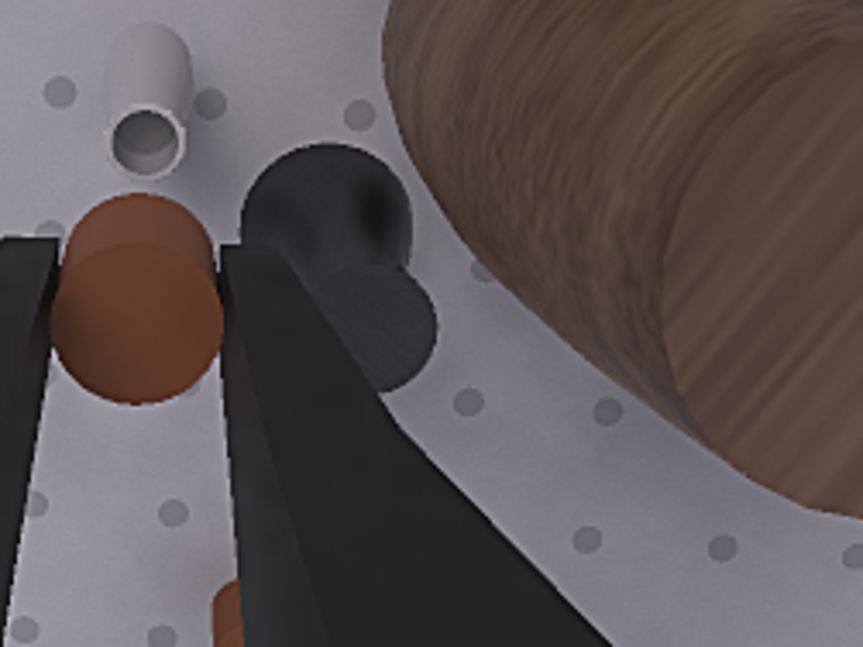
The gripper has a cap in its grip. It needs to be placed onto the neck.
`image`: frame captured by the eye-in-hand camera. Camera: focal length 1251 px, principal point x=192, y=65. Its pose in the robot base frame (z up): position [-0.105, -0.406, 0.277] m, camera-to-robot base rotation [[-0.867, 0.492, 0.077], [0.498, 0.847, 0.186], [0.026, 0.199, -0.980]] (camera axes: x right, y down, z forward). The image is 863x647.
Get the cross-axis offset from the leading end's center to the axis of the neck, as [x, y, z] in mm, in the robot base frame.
[0.7, 1.3, 0.0]
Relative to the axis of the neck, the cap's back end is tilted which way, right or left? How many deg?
0°
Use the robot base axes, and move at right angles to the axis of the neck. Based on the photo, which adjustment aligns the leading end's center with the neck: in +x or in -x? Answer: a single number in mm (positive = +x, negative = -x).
1
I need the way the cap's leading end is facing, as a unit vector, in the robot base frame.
[0.01, 0.01, -1.00]
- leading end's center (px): x=139, y=265
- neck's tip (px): x=145, y=143
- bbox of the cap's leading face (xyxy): [63, 192, 215, 337]
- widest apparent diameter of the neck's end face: 82 px
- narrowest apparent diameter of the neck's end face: 79 px
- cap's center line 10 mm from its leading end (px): x=138, y=296
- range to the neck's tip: 21.6 cm
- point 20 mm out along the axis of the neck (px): x=143, y=176
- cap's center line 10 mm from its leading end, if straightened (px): x=137, y=296
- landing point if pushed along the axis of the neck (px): x=145, y=135
